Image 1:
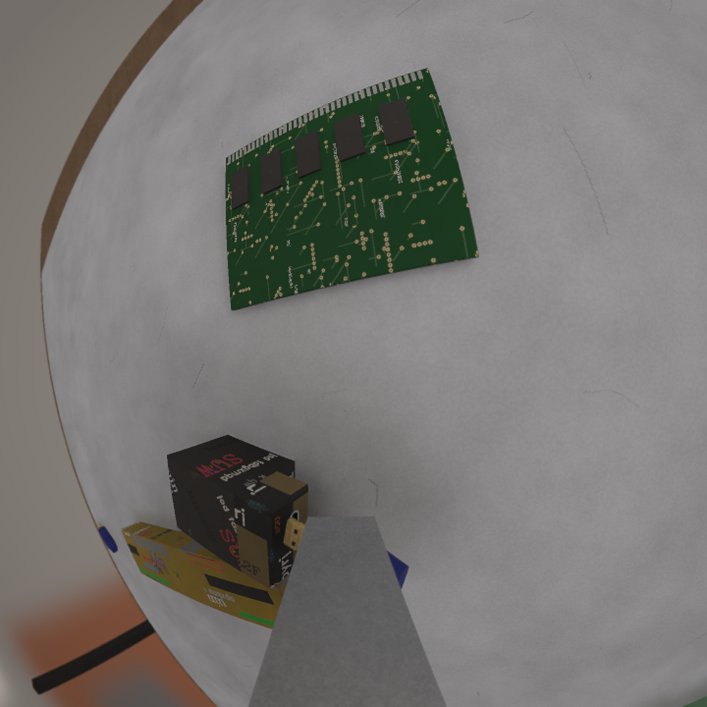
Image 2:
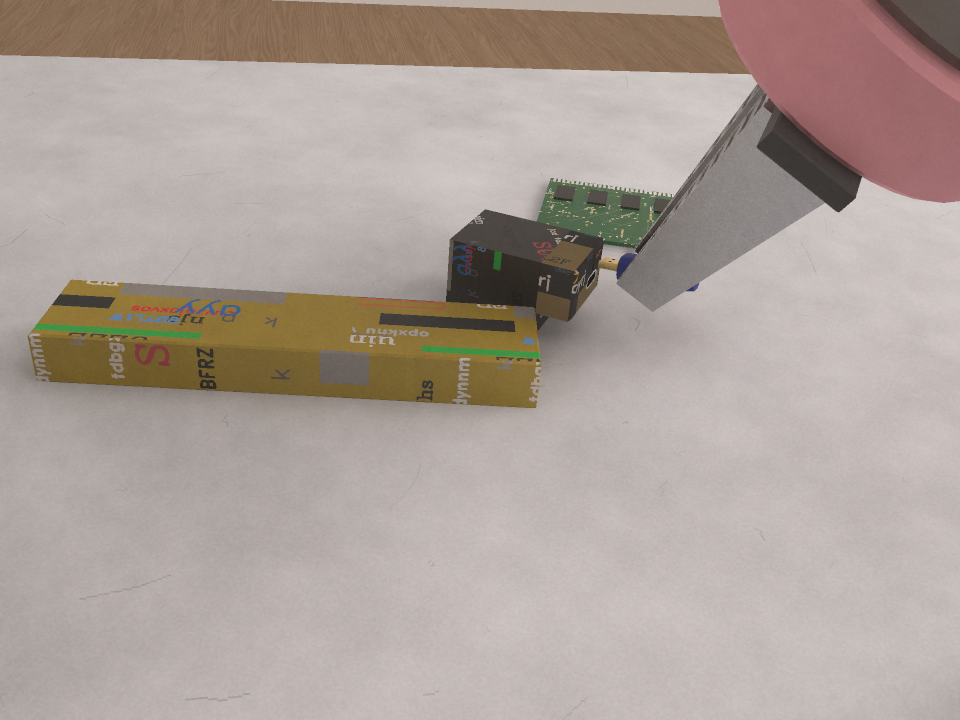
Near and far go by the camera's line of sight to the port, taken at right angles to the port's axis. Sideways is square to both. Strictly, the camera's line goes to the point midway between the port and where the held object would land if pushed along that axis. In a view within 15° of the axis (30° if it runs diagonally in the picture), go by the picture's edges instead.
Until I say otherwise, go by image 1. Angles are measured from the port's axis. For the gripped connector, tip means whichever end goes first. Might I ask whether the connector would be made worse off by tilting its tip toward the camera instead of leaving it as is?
No
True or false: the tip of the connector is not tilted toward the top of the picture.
False
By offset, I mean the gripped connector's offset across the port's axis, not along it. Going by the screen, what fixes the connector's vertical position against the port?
Bring it higher
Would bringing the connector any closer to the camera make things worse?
Yes
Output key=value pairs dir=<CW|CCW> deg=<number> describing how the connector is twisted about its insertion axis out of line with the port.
dir=CW deg=12
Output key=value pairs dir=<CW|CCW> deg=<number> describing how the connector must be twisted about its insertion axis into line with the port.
dir=CCW deg=12
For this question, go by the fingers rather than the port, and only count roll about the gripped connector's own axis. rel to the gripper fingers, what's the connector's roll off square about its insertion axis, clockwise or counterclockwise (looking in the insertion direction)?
clockwise
